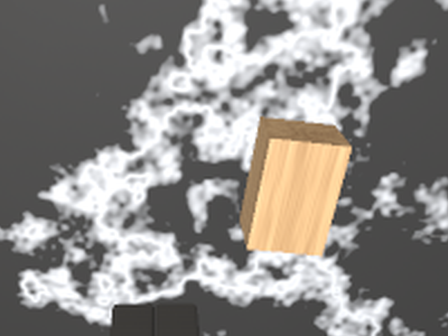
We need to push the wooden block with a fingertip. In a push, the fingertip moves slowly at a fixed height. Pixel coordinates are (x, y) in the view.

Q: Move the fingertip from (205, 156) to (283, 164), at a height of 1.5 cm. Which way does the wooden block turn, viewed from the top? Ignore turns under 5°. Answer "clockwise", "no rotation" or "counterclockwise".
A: clockwise
